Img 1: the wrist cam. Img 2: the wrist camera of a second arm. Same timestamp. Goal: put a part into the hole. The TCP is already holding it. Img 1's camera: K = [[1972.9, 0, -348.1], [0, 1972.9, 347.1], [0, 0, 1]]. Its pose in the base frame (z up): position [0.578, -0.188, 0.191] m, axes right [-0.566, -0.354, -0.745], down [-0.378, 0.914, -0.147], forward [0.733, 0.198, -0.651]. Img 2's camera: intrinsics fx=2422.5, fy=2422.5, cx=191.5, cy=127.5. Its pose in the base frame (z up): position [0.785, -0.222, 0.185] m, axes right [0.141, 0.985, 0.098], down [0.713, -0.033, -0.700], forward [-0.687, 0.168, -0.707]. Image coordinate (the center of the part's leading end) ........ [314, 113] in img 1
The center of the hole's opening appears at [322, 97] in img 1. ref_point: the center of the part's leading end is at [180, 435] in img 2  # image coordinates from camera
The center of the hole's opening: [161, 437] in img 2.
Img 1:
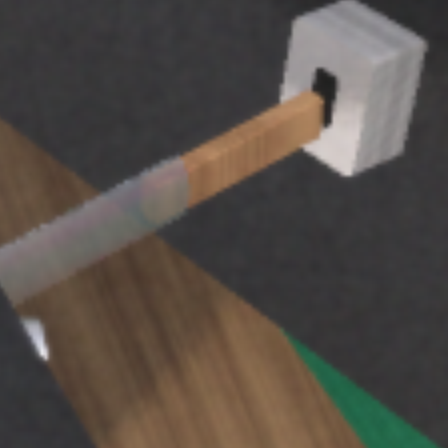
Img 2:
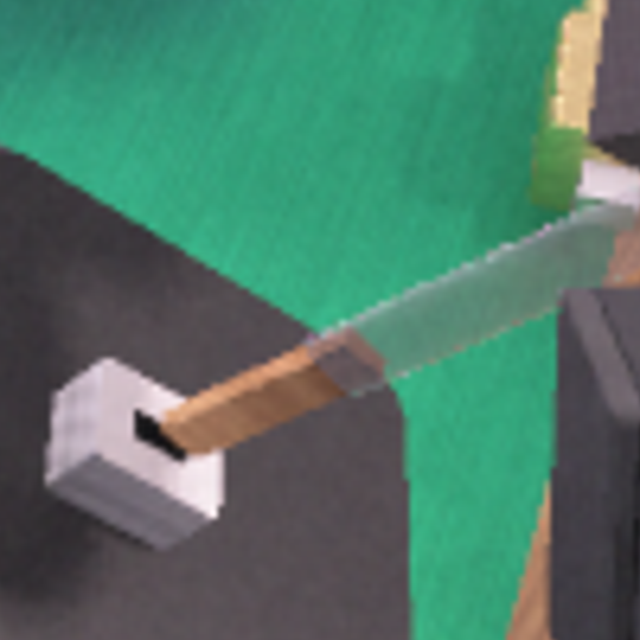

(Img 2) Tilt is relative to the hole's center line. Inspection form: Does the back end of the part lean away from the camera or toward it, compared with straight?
The back end leans 4° away from the camera.
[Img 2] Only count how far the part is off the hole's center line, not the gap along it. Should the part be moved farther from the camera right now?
No
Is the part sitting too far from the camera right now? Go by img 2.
Yes
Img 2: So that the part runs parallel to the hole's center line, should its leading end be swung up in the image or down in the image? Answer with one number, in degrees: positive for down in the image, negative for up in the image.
8
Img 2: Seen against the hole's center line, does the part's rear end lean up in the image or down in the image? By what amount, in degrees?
Down, 8 degrees
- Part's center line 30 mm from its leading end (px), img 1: [24, 267]
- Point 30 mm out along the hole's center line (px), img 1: [42, 214]
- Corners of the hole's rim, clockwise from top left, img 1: [316, 65], [338, 79], [329, 129], [307, 115]
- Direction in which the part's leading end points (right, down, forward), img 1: [0.87, -0.45, 0.21]
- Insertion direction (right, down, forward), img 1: [0.87, -0.36, 0.34]
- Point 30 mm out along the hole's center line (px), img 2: [448, 238]
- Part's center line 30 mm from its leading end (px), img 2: [515, 284]
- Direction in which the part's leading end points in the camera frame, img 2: [-0.76, 0.41, 0.51]
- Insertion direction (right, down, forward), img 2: [-0.65, 0.52, 0.56]
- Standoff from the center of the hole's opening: 0.9 mm
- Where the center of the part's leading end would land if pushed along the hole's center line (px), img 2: [172, 441]
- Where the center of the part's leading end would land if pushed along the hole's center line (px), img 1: [322, 109]
